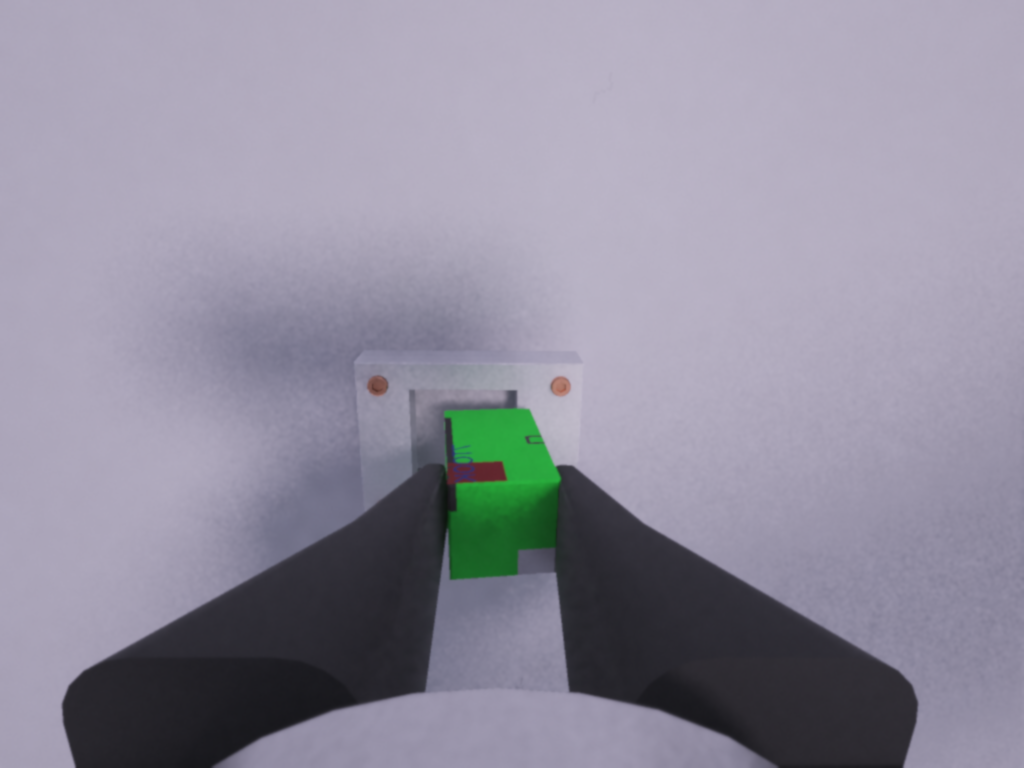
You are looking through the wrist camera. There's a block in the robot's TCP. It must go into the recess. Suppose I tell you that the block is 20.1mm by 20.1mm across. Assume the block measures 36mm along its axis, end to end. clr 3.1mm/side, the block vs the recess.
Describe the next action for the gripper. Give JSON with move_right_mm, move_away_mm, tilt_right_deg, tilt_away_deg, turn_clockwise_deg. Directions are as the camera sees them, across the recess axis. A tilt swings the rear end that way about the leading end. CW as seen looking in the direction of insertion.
{"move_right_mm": -5.7, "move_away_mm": 0.1, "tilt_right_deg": -5, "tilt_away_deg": -1, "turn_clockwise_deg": 0}
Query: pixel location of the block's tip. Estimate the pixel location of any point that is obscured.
(487, 447)
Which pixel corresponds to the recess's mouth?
(463, 439)
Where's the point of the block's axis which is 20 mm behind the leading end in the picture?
(495, 488)
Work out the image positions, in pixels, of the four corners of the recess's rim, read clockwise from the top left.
(408, 389), (517, 389), (515, 486), (412, 487)
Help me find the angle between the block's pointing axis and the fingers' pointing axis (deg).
7
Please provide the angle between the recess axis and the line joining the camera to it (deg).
23
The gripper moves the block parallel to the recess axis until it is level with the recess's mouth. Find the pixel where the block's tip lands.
(486, 440)
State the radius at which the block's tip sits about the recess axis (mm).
6
